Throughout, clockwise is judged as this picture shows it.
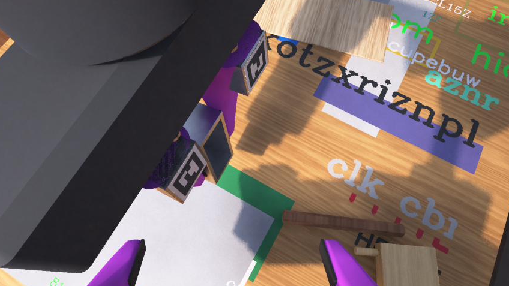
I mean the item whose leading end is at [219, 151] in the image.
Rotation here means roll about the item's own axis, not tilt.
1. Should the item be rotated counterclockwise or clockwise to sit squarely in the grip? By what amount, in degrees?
Counterclockwise, 5°
